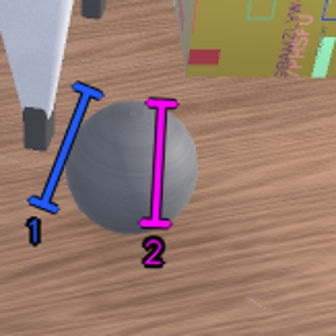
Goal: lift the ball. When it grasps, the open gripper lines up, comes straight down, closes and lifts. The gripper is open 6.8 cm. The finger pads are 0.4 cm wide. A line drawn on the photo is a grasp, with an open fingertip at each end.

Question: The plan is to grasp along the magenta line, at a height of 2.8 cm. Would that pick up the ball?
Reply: Yes.
